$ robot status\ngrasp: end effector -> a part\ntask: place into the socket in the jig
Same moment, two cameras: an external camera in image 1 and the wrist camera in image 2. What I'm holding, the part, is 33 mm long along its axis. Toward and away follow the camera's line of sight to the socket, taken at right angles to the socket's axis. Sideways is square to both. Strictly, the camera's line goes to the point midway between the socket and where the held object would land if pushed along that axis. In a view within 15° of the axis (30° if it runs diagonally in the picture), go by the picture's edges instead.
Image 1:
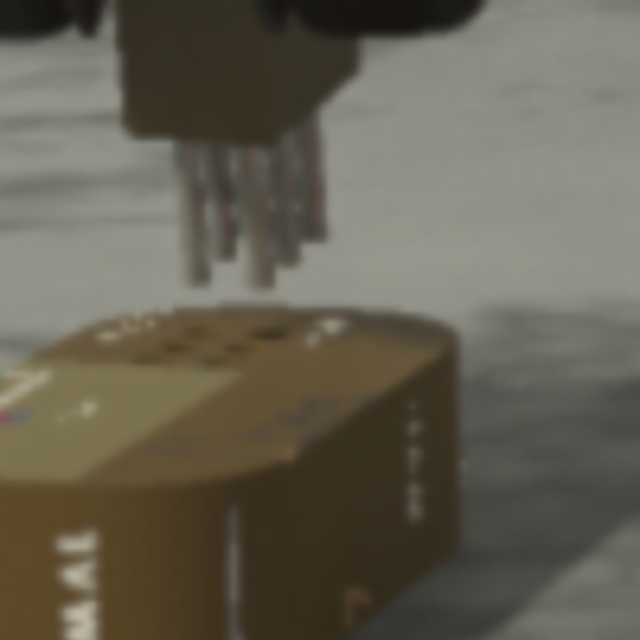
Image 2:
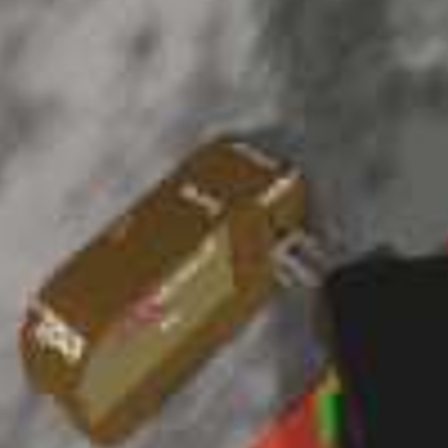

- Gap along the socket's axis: 4 mm
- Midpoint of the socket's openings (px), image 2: [258, 245]
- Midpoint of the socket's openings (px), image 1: [213, 347]

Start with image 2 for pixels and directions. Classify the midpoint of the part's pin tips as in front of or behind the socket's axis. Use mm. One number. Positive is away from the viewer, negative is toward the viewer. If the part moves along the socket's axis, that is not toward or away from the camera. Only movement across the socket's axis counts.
3

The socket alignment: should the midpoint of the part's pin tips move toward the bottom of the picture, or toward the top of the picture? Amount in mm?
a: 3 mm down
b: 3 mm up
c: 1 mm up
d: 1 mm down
a

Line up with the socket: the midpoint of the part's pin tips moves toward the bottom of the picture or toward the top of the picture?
Down
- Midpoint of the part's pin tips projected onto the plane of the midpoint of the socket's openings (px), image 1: [258, 332]
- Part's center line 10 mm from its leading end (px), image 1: [242, 63]

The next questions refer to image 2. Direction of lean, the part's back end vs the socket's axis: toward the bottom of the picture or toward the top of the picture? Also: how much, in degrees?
Down, 8°

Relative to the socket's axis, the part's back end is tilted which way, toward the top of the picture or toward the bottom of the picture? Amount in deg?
Down, 8°

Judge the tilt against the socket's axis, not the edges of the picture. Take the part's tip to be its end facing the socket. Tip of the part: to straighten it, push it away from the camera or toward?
Toward

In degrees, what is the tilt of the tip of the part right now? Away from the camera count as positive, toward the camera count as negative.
+4°
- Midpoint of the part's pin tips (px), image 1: [256, 260]

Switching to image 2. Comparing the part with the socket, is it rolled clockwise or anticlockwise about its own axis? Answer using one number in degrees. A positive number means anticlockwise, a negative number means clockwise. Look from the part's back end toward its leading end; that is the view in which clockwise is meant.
-4
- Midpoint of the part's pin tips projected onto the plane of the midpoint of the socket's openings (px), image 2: [278, 232]
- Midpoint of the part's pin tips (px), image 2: [301, 247]
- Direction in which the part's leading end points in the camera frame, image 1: [0.07, 0.84, 0.53]
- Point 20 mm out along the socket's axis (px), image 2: [395, 337]
